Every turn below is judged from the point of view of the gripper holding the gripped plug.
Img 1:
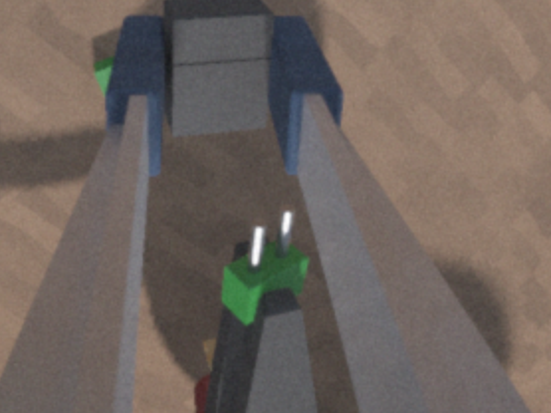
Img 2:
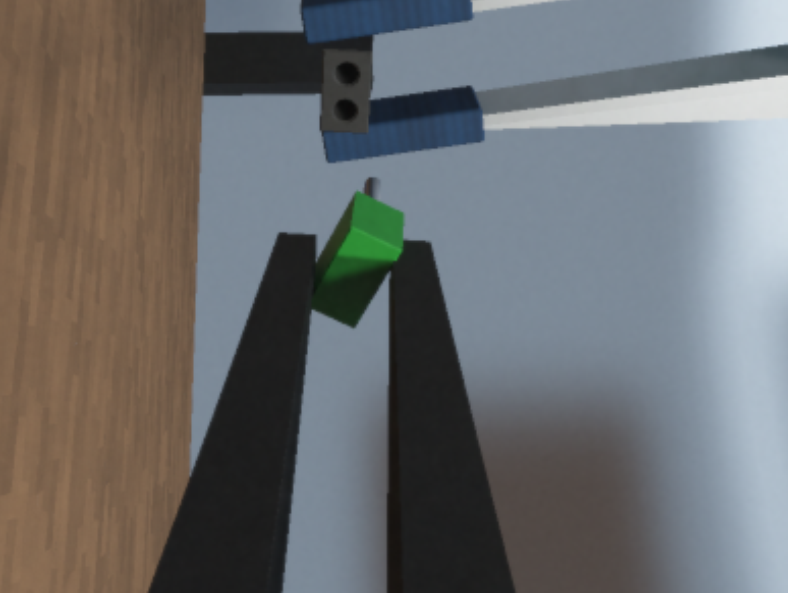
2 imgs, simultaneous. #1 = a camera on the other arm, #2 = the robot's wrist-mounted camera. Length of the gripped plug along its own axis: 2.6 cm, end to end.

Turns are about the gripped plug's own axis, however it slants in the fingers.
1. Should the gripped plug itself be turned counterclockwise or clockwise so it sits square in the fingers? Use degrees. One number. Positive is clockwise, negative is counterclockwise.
-23
